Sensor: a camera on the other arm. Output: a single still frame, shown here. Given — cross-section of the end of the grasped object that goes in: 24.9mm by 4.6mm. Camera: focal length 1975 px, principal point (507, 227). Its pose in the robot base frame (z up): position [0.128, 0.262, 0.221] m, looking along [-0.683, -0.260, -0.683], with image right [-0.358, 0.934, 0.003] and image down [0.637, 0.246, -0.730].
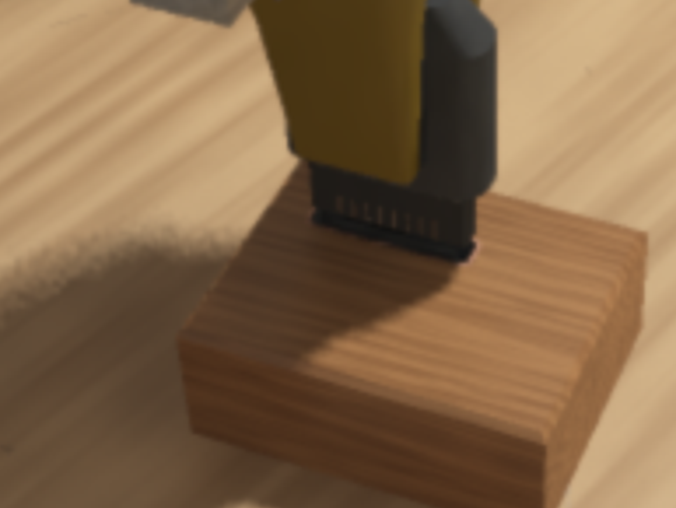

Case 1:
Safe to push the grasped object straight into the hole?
Yes. It's lined up and straight, so guide it straight in.
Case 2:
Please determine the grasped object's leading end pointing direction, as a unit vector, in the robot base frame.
[0.01, 0.00, -1.00]
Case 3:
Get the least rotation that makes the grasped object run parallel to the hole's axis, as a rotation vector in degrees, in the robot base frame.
[0, 0, 0]
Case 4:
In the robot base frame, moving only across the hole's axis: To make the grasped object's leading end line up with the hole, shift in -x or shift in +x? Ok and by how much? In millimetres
0.1 mm +x
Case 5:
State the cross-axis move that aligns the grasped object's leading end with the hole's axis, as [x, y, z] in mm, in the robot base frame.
[0.1, -0.2, 0.0]
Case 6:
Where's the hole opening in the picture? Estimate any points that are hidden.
(392, 232)
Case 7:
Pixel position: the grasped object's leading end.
(393, 218)
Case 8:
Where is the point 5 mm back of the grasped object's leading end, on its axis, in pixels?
(392, 193)
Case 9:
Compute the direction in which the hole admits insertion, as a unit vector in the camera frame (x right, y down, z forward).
[0.00, 0.73, 0.68]
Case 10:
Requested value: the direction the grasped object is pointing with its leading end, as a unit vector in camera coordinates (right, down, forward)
[-0.01, 0.73, 0.68]
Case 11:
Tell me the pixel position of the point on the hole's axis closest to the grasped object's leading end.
(392, 219)
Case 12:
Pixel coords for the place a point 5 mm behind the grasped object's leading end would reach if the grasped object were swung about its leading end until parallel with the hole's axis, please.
(392, 193)
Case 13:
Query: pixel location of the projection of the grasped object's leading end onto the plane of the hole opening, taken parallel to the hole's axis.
(394, 232)
